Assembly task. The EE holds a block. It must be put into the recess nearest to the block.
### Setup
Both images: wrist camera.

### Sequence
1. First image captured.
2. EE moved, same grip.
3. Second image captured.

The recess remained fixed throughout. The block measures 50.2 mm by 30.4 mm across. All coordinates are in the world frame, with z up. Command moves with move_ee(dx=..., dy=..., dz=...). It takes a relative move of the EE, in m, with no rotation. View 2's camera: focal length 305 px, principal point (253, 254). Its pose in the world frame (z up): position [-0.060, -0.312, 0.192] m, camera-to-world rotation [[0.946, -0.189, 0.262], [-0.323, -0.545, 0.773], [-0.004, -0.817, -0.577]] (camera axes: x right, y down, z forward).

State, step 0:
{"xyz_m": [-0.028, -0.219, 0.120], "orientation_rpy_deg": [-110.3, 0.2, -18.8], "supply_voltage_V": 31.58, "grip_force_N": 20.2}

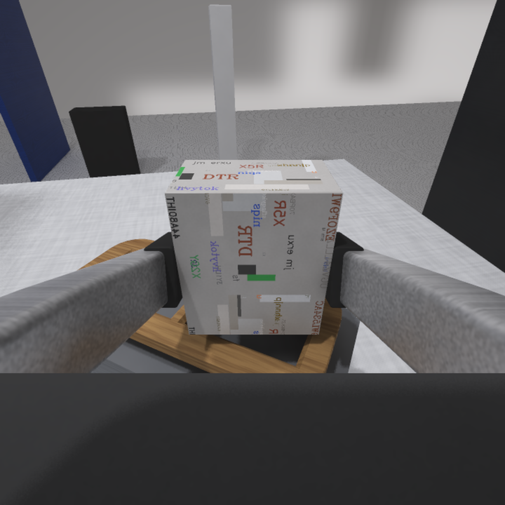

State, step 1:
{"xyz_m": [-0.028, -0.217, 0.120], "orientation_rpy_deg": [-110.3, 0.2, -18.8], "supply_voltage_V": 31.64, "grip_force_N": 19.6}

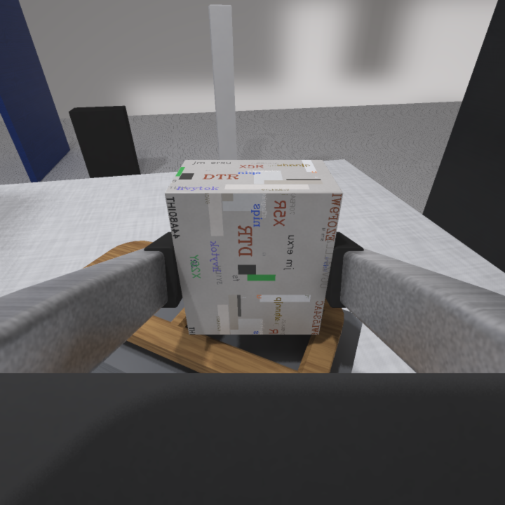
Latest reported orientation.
[-110.3, 0.2, -18.8]

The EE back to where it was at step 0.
move_ee(dx=0.000, dy=-0.002, dz=0.000)

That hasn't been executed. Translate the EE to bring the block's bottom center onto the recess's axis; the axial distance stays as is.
move_ee(dx=0.000, dy=0.000, dz=0.000)
